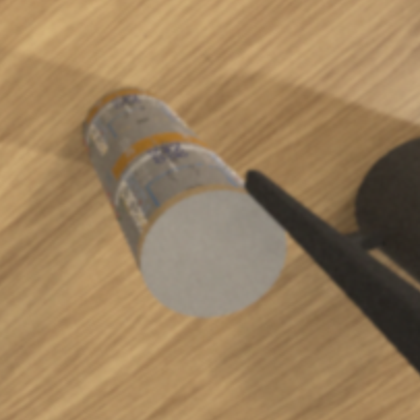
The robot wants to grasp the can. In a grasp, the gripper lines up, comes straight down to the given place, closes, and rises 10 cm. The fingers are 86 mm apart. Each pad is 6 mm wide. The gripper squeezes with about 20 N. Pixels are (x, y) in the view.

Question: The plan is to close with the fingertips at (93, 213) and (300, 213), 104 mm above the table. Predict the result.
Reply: It's held firmly, and lifts cleanly.
